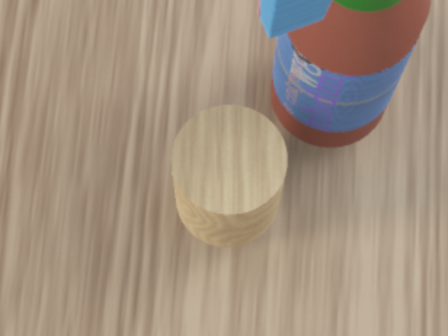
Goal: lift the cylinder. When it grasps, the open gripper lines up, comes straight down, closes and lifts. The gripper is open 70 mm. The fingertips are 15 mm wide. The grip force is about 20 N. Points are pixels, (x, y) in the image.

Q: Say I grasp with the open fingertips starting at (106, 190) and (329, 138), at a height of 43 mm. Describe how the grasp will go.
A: The fingers miss it, and close on air.
